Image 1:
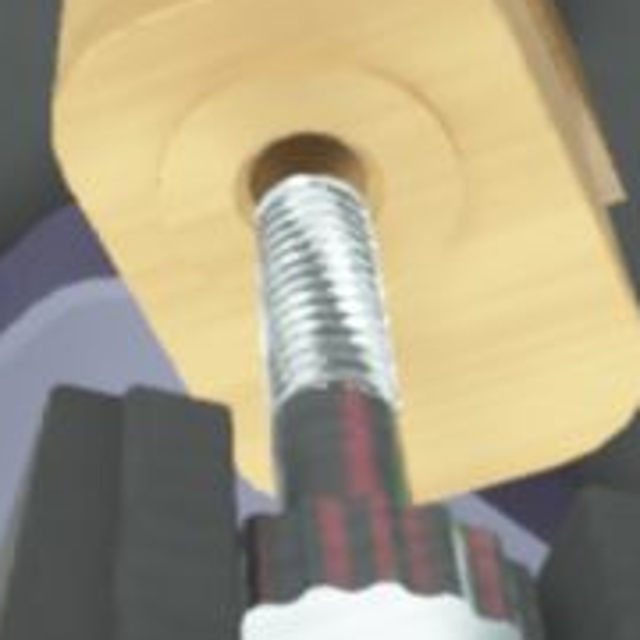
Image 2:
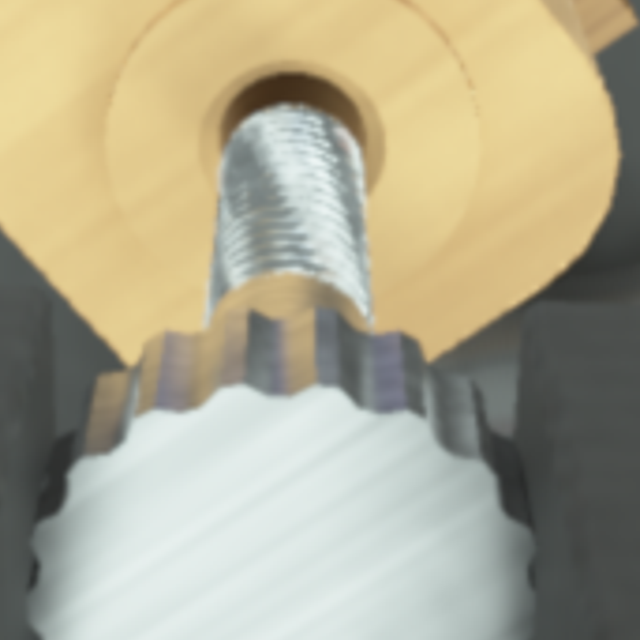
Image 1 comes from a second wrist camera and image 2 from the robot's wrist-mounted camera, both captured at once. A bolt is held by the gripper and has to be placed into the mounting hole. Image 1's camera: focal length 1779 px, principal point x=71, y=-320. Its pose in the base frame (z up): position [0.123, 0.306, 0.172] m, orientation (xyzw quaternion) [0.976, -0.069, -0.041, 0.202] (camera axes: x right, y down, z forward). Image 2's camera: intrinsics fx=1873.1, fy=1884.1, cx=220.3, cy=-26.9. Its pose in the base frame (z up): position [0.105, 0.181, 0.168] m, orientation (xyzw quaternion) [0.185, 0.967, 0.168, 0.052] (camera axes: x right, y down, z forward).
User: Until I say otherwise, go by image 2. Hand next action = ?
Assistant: It's lined up and straight, so slide it straight in.
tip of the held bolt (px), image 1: x=311, y=218
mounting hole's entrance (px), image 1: x=309, y=192
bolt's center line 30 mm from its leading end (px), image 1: x=354, y=602
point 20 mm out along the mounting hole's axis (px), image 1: x=332, y=415
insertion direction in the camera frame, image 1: [0.05, -0.40, 0.92]
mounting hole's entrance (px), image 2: x=292, y=147
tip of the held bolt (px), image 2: x=291, y=168
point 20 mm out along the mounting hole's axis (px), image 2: x=290, y=334
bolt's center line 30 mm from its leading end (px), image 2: x=285, y=499
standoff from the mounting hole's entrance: 2.6 mm
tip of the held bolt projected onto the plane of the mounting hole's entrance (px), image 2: x=292, y=147
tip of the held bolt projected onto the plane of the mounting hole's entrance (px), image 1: x=309, y=192
